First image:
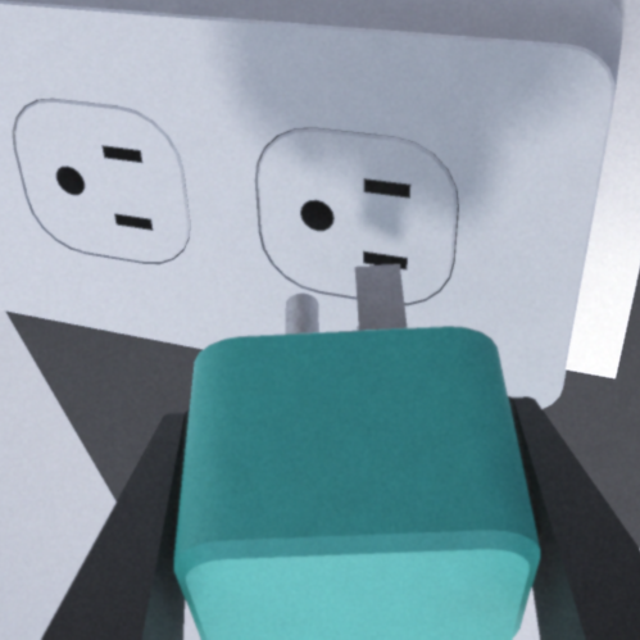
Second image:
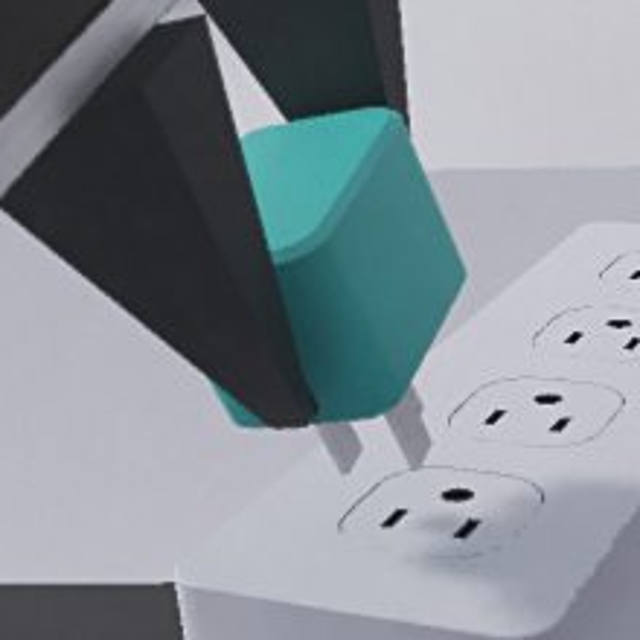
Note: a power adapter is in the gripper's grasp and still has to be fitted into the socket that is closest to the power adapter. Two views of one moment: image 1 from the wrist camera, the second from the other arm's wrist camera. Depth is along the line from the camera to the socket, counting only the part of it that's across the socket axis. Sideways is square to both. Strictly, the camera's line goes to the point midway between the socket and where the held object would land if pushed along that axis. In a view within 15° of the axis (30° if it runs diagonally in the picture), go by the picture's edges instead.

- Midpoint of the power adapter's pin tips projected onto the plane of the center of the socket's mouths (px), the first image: (365, 255)
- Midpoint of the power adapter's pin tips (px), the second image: (399, 439)
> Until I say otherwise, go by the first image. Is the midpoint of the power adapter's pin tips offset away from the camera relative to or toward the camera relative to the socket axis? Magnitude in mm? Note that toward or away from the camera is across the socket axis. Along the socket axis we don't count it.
Away, 4.7 mm
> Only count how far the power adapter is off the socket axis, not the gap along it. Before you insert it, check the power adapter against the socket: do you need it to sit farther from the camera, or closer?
Closer
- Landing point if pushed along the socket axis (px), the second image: (404, 510)
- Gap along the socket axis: 12.5 mm
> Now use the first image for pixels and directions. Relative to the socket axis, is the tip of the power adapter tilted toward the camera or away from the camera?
Toward
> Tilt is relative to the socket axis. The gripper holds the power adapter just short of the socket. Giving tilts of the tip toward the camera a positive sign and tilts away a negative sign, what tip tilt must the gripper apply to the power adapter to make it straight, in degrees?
-3°
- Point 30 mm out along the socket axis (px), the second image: (432, 332)
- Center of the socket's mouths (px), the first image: (353, 220)
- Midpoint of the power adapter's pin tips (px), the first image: (342, 299)
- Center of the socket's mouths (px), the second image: (443, 510)
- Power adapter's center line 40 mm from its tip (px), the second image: (291, 224)
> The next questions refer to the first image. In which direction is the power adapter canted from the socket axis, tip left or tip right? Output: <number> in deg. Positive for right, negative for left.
-22
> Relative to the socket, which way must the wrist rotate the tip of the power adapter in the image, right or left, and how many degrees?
Right, 22 degrees
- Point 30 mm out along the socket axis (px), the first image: (287, 335)
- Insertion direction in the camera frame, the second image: [0.03, 0.87, 0.50]
